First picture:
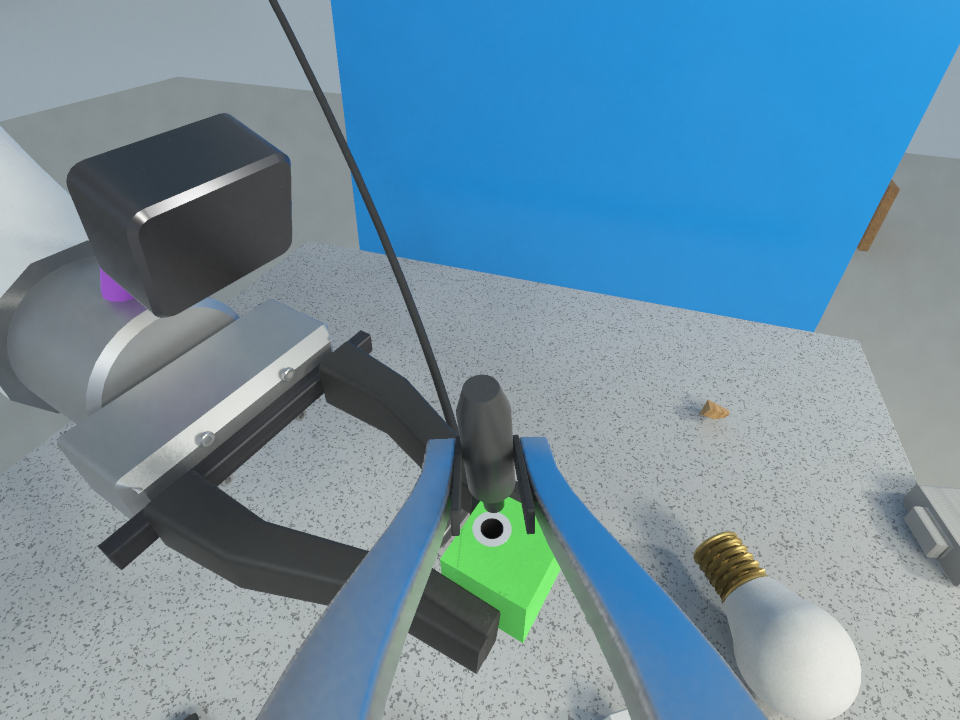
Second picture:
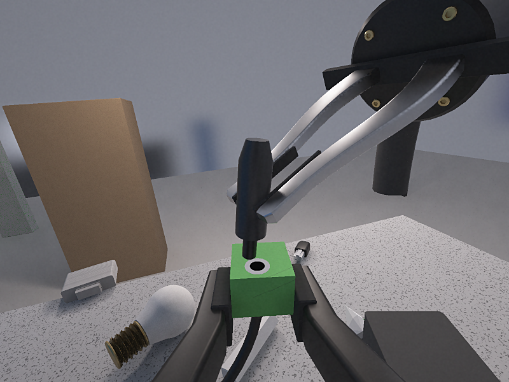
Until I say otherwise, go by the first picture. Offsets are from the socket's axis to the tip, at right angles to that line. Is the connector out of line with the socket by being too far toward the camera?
No

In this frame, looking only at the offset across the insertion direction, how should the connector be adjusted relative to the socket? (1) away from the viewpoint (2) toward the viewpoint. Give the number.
2

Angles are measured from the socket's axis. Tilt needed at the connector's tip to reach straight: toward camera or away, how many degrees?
Toward, 3°

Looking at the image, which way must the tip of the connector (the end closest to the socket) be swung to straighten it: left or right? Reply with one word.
left

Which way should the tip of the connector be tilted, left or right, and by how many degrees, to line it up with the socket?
Left, 4 degrees
